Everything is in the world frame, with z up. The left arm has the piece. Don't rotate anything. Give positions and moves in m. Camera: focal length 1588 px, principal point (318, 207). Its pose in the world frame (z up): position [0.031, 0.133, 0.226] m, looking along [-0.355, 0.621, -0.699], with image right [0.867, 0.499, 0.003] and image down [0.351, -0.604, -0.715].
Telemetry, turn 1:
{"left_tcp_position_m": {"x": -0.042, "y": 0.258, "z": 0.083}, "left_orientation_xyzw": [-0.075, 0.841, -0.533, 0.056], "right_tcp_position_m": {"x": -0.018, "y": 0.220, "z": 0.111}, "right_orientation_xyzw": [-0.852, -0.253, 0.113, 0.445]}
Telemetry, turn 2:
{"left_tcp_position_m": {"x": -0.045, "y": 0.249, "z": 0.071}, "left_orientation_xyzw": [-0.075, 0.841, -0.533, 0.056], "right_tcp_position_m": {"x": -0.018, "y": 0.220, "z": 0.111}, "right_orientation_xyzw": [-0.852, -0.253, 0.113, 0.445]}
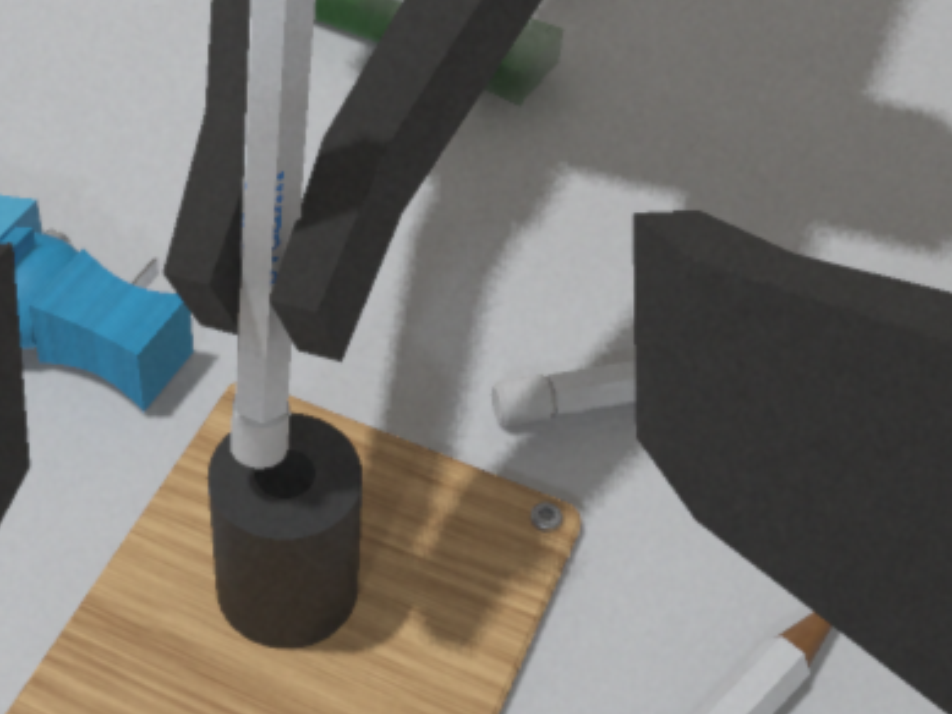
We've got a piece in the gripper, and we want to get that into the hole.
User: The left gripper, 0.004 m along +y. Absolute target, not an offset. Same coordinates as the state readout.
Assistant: {"x": -0.045, "y": 0.253, "z": 0.071}

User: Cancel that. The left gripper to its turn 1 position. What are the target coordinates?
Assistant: {"x": -0.042, "y": 0.258, "z": 0.083}
